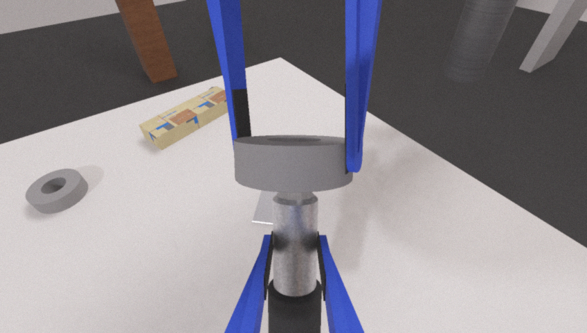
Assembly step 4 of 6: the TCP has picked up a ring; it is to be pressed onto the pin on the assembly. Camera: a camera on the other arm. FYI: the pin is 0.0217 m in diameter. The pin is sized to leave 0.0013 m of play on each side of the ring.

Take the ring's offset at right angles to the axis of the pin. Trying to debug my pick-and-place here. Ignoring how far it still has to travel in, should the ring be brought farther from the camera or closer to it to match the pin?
Farther
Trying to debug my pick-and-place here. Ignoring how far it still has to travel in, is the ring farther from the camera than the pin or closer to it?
Closer
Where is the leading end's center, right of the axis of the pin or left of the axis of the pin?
left
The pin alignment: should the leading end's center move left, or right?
right
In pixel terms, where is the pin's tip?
(295, 194)
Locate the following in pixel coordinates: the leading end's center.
(293, 176)
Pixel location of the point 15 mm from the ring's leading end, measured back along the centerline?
(293, 143)
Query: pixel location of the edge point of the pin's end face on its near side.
(295, 200)
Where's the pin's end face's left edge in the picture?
(276, 194)
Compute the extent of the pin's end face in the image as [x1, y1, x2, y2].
[276, 189, 314, 200]
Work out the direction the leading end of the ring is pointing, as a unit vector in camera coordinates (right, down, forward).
[0.00, 0.98, 0.19]
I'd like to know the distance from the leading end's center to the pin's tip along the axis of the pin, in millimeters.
9.3 mm
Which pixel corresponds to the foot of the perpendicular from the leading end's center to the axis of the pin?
(295, 175)
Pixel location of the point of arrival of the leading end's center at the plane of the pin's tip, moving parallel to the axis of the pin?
(293, 196)
